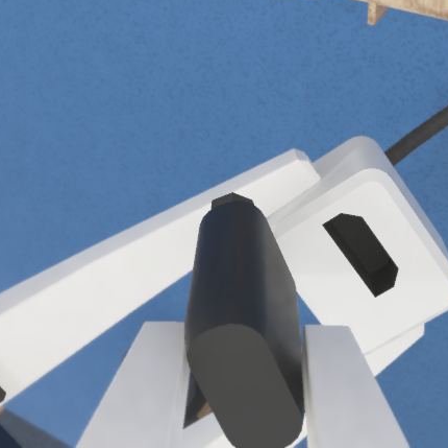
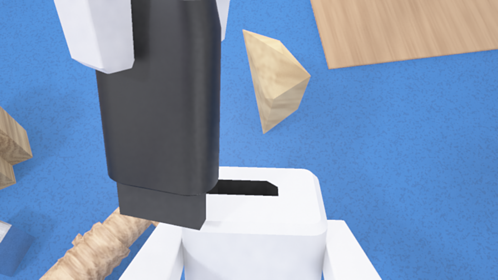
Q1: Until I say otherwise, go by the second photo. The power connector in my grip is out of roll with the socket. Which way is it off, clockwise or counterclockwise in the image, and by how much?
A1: Clockwise, by 12°.

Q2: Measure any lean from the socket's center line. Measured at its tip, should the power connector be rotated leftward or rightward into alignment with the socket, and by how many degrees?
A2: Rightward, 2°

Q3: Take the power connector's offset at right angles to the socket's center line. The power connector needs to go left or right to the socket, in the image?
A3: Right

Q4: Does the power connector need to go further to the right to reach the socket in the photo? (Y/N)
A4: Y

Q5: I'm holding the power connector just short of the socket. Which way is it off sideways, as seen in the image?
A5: Left.

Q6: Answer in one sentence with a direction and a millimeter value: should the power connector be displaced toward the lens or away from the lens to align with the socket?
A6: It should be displaced 14.2 mm away from the lens.

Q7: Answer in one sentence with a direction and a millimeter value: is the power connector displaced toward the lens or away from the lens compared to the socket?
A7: It is displaced 14.2 mm toward the lens.

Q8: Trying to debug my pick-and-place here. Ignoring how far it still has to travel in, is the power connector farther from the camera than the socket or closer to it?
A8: Closer
